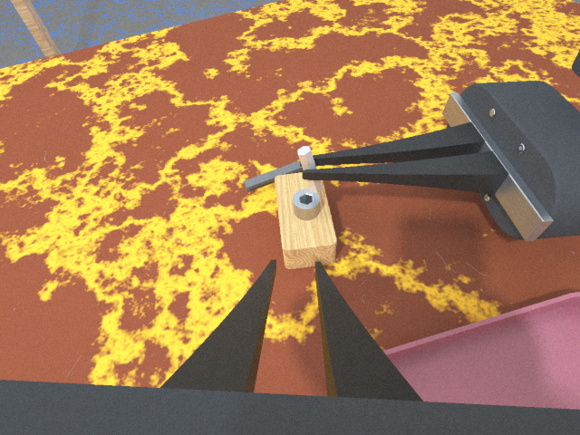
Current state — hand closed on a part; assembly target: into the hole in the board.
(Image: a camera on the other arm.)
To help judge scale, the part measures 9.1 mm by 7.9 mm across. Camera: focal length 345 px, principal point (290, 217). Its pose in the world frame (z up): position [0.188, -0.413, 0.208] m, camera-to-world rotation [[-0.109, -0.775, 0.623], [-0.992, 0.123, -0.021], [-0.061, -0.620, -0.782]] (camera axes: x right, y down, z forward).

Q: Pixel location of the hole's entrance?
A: (306, 198)

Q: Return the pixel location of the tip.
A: (316, 189)

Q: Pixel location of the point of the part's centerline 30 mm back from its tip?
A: (303, 150)

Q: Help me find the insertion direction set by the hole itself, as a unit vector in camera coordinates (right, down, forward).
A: [0.06, 0.62, 0.78]

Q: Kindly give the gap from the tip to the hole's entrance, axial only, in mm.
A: 8 mm

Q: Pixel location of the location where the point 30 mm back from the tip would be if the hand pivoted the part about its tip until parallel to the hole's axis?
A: (316, 153)

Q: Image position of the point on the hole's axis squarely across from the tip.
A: (305, 190)

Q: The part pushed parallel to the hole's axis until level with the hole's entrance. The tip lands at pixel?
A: (316, 197)

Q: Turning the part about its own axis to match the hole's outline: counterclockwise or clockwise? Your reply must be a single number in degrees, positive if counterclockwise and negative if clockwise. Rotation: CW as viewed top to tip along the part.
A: 0

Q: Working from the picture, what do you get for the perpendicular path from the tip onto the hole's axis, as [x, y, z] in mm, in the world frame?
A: [0.0, 7.0, 0.0]

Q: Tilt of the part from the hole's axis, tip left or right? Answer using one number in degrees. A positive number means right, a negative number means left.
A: 14

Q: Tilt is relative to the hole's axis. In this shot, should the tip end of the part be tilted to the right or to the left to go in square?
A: It should be tilted to the left.

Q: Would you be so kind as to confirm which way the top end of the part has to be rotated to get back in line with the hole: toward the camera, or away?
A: Toward

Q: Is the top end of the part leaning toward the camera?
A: No

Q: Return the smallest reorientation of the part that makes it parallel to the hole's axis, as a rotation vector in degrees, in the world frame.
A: [13, -11, 0]

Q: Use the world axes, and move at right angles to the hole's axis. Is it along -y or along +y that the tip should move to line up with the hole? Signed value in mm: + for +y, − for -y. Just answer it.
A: 7

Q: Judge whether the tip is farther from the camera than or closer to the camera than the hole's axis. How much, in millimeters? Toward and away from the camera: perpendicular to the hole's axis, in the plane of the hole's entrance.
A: farther, 1 mm
